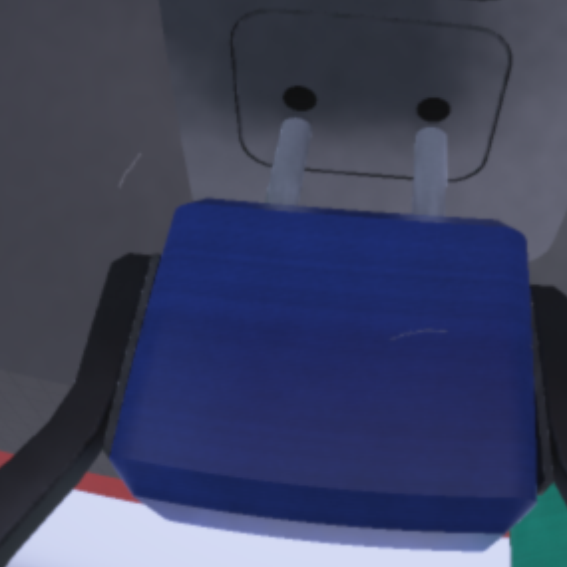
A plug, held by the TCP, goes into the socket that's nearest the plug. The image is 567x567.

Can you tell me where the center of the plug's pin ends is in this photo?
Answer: (364, 130)

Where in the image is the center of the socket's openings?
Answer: (366, 104)

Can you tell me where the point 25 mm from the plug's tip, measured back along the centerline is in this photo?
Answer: (345, 286)

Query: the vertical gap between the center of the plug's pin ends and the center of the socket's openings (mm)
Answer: 3

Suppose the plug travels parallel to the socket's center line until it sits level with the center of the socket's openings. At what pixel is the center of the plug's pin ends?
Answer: (365, 117)

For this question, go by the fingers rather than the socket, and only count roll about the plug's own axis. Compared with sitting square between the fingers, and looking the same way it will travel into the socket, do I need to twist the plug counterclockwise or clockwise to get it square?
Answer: clockwise

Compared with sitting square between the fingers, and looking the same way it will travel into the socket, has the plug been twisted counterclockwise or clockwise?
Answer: counterclockwise

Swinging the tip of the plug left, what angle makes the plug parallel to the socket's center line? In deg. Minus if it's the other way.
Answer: 1

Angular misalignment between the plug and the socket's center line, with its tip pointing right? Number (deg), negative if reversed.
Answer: 1

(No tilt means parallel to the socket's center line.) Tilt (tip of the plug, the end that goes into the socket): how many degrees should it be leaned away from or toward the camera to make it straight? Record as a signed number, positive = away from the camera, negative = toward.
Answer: 4°

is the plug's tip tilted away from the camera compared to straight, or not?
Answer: no

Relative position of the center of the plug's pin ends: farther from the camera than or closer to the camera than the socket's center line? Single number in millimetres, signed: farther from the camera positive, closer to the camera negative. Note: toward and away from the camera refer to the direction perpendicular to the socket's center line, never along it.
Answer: 3

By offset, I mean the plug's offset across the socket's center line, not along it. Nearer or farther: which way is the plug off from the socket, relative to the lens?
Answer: Farther

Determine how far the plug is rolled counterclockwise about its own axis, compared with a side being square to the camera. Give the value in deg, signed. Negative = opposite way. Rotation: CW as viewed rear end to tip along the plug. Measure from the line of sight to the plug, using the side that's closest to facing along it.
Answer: 4
